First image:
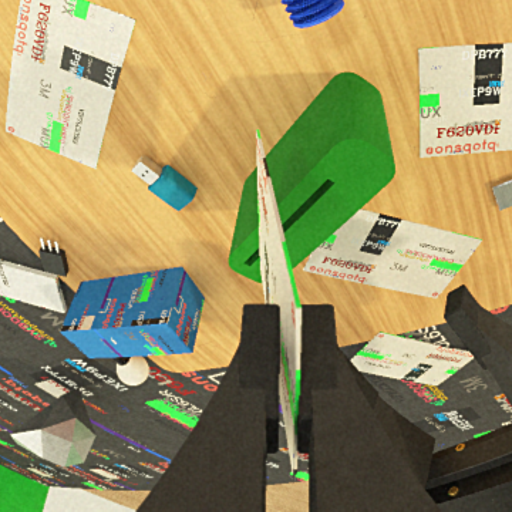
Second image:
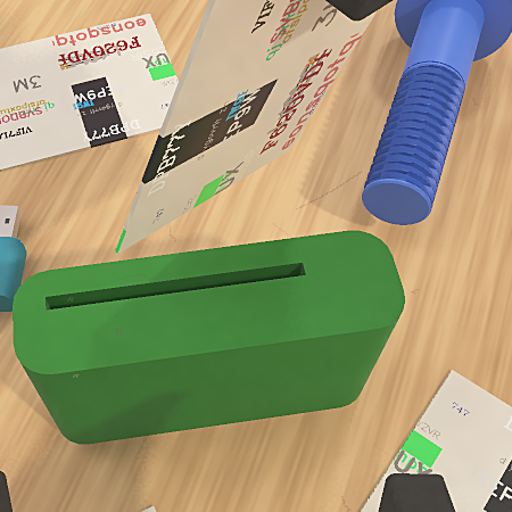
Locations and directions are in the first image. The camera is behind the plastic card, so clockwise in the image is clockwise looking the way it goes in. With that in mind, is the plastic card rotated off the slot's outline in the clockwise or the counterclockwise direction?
It's rotated off in the counterclockwise direction.
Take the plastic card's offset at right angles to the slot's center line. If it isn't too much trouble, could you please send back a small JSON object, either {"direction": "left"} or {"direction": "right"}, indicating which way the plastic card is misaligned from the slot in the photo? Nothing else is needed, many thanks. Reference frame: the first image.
{"direction": "left"}
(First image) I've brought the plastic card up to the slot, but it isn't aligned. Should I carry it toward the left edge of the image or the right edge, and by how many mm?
The right edge, 10.1 mm
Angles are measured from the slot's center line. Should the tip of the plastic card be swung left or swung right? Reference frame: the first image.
It should be swung right.
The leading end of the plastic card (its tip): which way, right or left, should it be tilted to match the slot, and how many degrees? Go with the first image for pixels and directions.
Right, 9.6°
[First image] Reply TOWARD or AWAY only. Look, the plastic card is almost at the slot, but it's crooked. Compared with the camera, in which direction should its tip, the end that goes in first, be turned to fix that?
TOWARD
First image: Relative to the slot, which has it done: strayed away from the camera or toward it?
toward
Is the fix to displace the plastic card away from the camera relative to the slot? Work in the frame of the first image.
Yes
